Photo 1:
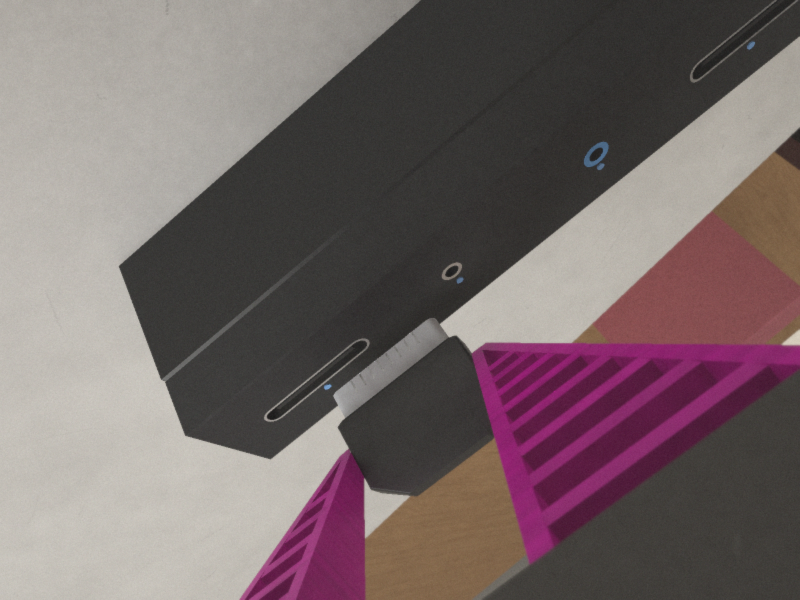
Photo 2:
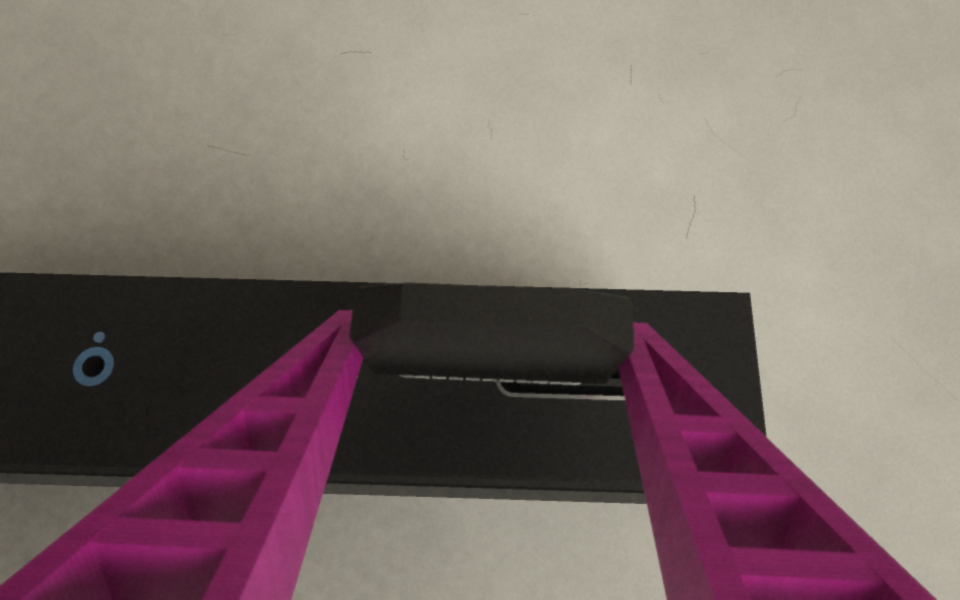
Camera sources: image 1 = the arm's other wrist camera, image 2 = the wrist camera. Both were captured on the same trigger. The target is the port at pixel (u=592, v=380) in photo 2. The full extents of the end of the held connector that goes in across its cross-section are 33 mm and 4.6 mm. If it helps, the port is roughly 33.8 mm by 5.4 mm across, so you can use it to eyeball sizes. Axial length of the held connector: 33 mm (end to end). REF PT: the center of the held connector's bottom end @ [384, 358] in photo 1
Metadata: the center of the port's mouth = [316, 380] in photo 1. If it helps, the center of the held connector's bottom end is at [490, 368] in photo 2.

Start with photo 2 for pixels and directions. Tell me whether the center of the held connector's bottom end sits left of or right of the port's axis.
Left

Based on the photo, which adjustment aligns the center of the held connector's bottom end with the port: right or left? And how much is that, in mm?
Right, 18.7 mm

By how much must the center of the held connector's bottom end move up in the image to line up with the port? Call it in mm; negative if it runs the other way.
-0.6
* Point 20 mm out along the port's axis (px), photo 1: [349, 442]
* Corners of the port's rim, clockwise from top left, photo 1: [263, 416], [359, 338], [369, 344], [275, 420]
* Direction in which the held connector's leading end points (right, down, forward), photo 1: [-0.48, -0.69, 0.55]
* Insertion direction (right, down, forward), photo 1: [-0.48, -0.69, 0.55]
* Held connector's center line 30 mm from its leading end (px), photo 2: [492, 312]
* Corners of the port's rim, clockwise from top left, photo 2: [501, 363], [683, 369], [686, 398], [501, 392]
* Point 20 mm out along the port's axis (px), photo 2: [613, 352]
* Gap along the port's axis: 7.5 mm
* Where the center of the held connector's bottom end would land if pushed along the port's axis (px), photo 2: [489, 377]
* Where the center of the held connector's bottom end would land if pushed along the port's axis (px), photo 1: [370, 336]
